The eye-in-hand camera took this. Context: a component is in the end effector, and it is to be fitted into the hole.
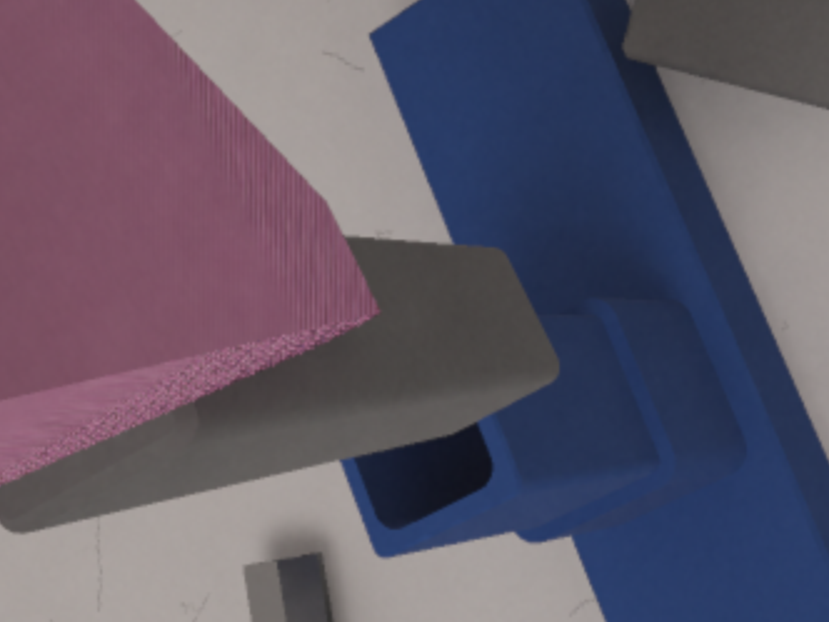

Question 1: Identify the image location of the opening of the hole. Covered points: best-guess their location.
[413, 438]

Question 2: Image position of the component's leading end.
[472, 341]

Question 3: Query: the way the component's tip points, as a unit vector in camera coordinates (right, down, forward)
[0.32, -0.03, 0.95]

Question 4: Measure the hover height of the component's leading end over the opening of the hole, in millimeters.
12.9 mm

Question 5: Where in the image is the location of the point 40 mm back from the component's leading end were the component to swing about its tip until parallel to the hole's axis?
[206, 348]

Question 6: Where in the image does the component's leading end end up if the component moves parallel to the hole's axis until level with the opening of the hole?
[537, 339]

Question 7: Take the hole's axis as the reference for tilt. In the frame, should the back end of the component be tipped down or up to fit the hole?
up

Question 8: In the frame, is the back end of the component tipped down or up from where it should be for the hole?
down

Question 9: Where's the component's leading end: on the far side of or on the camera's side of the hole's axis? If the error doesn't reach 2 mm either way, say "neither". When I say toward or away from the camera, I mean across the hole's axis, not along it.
camera's side

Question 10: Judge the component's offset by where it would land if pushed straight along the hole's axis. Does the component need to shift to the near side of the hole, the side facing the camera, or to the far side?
far

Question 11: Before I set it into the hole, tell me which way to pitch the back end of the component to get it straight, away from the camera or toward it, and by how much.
Away from the camera by 14°

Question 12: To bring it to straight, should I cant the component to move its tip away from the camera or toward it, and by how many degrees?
Tip toward the camera, 14°

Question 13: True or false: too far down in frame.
False

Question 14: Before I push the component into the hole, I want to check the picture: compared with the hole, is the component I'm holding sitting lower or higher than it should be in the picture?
higher

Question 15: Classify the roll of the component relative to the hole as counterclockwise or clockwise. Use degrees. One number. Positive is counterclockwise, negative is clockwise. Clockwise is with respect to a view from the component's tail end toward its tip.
+2
